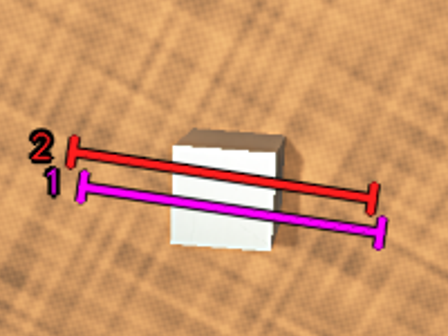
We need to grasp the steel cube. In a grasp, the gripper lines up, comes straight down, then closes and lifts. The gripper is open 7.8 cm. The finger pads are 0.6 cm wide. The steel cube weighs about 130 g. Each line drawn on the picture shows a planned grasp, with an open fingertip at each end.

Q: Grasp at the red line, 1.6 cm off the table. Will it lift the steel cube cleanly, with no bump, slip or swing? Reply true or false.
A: true
